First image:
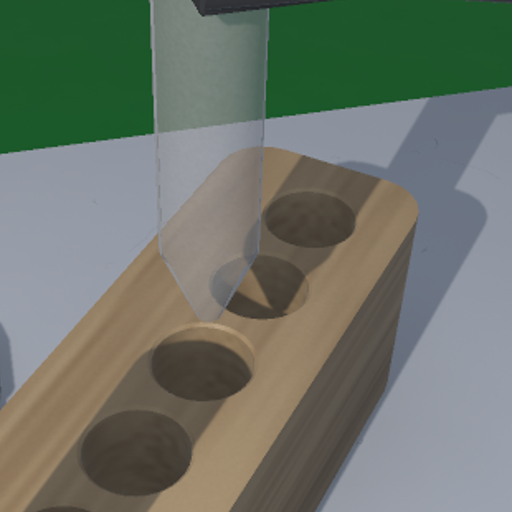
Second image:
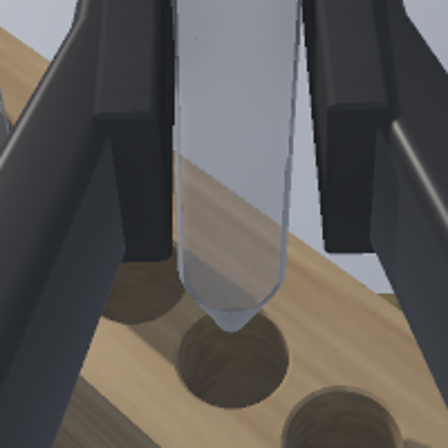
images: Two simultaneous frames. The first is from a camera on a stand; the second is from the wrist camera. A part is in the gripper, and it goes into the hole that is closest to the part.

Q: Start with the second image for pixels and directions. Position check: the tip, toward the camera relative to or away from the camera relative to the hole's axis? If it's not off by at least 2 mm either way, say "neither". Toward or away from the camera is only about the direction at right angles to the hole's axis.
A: neither
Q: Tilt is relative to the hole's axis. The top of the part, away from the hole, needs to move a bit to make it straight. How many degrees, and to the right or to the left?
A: 2° to the left
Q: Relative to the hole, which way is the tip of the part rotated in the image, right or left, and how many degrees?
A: Left, 2 degrees
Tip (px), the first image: (208, 314)
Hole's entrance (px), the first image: (202, 360)
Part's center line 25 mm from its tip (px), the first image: (209, 199)
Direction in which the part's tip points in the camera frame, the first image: [0.02, 0.73, 0.68]
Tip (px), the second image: (231, 320)
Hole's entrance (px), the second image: (233, 354)
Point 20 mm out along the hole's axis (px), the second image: (229, 286)
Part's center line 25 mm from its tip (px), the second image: (232, 228)
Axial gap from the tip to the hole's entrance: 11.7 mm
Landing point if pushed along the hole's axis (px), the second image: (233, 359)
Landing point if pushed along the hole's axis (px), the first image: (208, 359)
